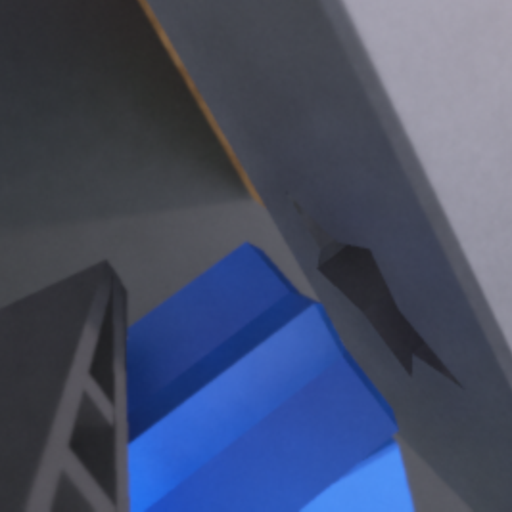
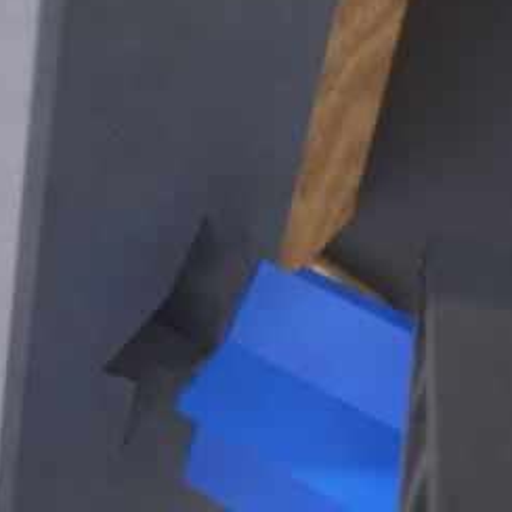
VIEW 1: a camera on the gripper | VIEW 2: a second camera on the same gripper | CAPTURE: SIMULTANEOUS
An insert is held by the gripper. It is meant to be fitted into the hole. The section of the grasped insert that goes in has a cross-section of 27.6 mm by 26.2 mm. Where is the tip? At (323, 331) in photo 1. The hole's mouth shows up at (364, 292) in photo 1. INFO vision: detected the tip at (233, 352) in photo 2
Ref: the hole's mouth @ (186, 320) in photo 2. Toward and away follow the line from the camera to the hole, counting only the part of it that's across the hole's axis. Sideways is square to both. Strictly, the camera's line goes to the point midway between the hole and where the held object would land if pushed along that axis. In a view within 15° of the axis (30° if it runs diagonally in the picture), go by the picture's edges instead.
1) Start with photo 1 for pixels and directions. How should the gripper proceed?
It's lined up and straight, so push it straight in.
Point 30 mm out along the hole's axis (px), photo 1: (178, 437)
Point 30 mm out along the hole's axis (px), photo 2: (402, 437)
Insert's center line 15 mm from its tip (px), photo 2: (343, 410)
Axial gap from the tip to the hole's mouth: 0.0076 m
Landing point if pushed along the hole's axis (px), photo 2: (181, 324)
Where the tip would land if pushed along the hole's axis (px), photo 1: (368, 296)
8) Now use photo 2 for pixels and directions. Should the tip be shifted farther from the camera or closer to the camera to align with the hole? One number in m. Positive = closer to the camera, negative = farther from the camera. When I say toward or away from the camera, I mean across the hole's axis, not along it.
-0.0006
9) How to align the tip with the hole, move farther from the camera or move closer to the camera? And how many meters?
0.0006 m farther
